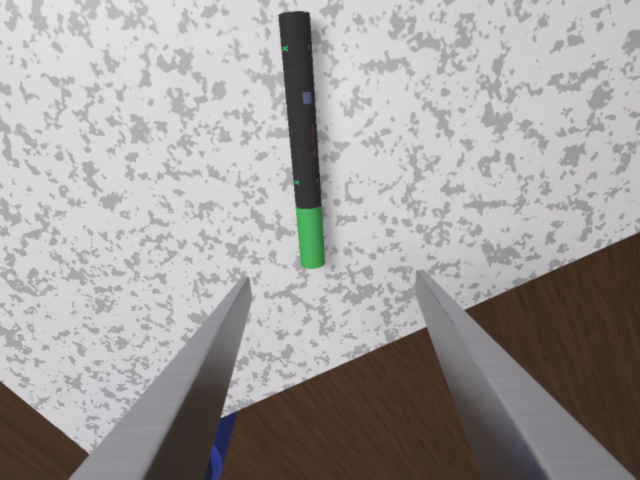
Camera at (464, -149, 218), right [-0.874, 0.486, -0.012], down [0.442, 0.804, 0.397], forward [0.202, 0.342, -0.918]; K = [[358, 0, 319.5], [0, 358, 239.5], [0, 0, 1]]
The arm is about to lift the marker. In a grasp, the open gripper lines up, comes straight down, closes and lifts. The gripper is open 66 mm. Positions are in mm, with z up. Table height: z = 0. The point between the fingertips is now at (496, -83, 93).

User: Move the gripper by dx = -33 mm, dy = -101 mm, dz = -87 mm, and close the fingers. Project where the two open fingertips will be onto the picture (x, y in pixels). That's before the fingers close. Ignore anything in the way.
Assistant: (227, 21) and (356, 13)

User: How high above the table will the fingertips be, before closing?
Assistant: 6 mm

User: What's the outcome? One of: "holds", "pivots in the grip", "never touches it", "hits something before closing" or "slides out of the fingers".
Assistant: holds
